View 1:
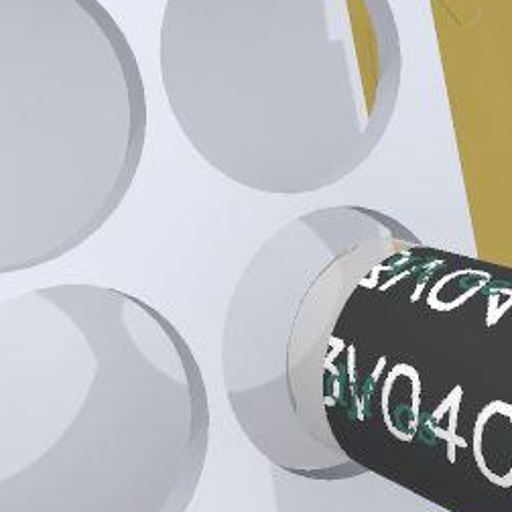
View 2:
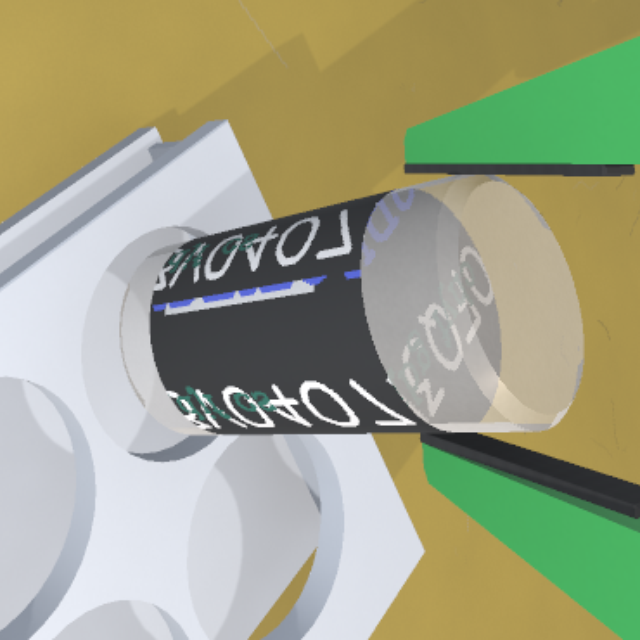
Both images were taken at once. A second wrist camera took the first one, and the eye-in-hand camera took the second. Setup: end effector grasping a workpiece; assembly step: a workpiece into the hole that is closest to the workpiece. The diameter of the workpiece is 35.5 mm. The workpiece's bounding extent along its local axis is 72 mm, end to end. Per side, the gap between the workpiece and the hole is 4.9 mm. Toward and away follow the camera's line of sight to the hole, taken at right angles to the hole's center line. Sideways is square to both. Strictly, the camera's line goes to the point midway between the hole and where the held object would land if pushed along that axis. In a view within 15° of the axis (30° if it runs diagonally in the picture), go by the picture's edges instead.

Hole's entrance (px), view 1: (344, 341)
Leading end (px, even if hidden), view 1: (362, 341)
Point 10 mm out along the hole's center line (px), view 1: (377, 349)
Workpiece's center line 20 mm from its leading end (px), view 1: (452, 374)
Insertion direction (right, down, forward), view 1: [-0.50, 0.05, 0.86]
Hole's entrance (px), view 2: (175, 340)
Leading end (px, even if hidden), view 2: (183, 336)
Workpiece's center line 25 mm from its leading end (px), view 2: (275, 324)
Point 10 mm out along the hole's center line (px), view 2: (207, 347)
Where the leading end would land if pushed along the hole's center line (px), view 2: (172, 334)
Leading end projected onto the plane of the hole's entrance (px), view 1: (351, 338)
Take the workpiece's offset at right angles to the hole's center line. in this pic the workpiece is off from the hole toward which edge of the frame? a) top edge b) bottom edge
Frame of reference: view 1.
a
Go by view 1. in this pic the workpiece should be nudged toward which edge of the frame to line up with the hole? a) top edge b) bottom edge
b
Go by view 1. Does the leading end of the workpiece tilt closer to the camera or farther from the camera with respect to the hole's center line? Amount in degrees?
11 deg closer
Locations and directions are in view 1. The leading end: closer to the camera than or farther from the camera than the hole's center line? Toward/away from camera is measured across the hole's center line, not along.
Farther
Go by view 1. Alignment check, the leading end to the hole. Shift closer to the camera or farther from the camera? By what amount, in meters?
0.0013 m closer
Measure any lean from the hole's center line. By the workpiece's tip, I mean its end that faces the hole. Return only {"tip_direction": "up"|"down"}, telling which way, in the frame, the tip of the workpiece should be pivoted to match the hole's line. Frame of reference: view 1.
{"tip_direction": "down"}
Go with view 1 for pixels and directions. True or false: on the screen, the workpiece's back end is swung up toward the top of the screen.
False
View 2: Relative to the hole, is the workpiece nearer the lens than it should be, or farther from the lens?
Nearer
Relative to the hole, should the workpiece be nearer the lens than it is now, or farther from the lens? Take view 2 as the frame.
Farther
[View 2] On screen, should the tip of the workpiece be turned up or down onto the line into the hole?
up
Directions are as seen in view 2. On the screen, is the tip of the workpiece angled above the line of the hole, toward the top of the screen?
No
